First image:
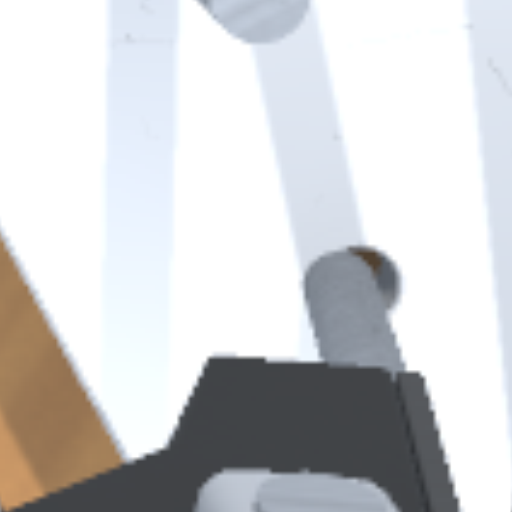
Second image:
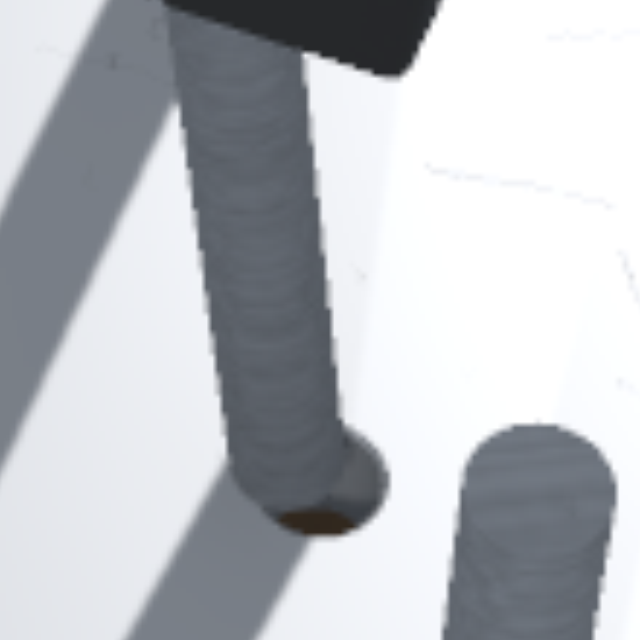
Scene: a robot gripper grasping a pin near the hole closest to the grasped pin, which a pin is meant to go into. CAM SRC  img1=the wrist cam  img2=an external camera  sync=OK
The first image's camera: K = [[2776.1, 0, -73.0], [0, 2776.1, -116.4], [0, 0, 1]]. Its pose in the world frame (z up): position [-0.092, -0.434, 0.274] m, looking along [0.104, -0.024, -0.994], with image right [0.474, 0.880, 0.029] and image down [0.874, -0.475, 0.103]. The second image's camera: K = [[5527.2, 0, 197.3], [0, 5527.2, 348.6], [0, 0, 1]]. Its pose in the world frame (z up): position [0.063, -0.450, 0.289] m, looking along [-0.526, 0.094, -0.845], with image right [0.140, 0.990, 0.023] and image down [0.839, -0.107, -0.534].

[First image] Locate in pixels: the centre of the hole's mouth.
(361, 287)
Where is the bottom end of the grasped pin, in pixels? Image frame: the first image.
(339, 286)
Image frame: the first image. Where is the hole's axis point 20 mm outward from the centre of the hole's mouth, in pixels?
(431, 381)
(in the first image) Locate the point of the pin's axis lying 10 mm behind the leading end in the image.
(356, 341)
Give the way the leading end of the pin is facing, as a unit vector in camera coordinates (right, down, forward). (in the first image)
[0.05, -0.17, 0.98]
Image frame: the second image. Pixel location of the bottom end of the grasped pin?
(287, 459)
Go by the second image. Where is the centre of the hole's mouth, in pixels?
(320, 479)
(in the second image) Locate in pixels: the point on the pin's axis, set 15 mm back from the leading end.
(261, 250)
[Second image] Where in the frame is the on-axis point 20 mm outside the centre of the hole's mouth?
(345, 179)
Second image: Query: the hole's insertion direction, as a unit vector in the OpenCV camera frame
[-0.02, 0.53, 0.85]
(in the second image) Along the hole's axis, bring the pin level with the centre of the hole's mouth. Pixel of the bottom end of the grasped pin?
(287, 464)
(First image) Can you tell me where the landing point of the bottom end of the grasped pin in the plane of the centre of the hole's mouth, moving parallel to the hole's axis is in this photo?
(338, 284)
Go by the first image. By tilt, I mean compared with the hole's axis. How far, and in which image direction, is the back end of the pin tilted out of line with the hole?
5° to the left
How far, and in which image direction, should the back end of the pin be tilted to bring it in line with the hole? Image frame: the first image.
5° to the right
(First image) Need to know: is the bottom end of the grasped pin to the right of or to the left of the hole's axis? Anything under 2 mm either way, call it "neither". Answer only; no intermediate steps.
neither
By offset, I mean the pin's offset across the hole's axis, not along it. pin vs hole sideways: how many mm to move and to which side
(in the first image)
1 mm, right
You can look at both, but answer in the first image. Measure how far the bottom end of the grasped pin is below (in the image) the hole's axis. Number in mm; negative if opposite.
0
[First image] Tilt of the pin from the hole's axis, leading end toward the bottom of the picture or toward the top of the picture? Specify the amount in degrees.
4° up
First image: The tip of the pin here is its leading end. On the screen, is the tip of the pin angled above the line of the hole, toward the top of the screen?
Yes
